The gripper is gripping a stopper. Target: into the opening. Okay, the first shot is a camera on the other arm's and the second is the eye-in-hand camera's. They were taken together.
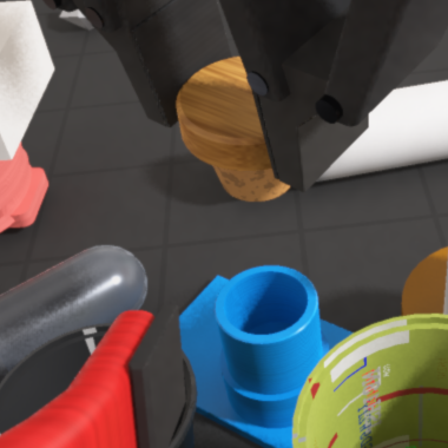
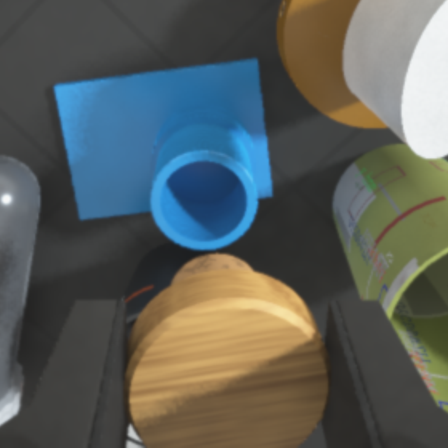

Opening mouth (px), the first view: (265, 301)
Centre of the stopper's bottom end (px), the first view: (257, 176)
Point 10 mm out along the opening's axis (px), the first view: (261, 276)
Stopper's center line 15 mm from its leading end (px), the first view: (252, 126)
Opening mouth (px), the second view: (203, 201)
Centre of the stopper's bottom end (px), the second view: (214, 294)
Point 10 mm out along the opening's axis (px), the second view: (203, 219)
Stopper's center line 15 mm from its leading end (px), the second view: (223, 352)
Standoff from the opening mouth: 43.8 mm
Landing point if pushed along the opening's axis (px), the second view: (210, 194)
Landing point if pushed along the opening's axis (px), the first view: (276, 299)

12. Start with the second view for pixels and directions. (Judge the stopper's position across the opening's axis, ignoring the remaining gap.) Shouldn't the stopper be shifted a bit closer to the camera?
No

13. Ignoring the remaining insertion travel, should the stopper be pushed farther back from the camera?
Yes.

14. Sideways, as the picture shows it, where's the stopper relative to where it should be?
Too far right

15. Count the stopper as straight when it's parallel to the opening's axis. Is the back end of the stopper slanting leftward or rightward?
It slants rightward.

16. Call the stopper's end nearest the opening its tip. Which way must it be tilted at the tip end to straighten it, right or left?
right

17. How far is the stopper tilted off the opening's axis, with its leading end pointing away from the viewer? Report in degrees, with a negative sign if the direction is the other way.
-1
